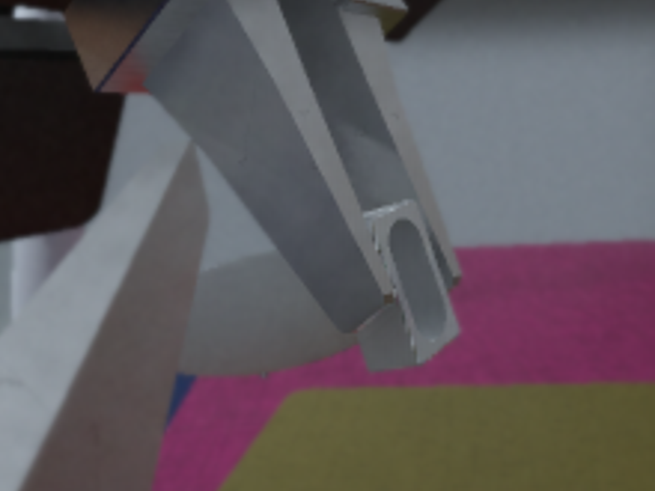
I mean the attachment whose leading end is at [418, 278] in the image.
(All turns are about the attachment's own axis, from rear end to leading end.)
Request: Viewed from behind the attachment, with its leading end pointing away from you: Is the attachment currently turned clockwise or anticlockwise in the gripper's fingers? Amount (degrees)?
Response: clockwise, 12°
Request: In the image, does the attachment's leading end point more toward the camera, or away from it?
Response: toward
